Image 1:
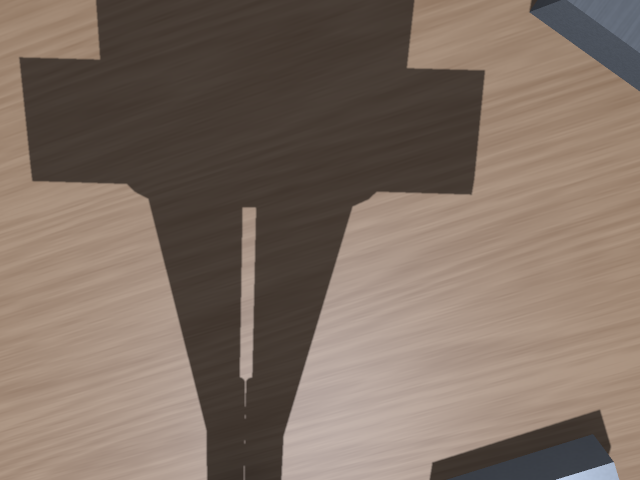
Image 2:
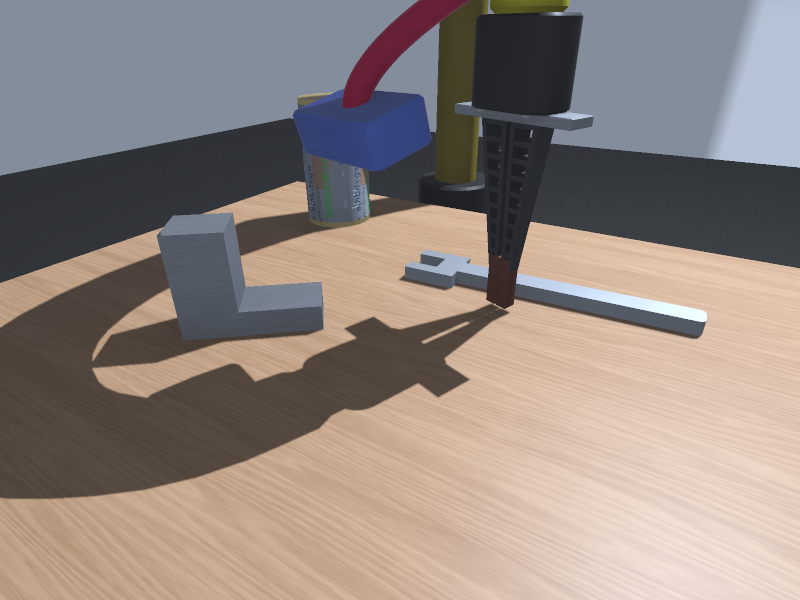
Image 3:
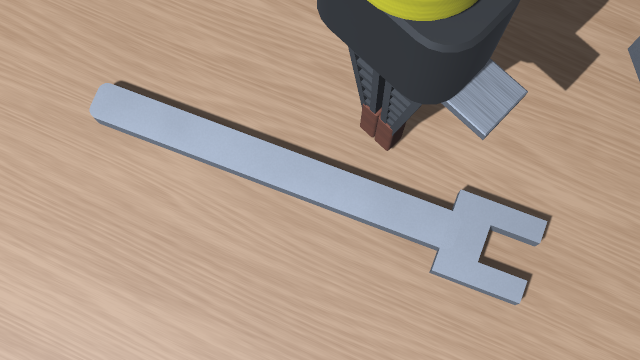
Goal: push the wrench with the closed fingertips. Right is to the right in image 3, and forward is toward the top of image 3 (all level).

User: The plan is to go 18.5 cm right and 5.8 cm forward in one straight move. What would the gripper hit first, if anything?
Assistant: The stepped solid steel block
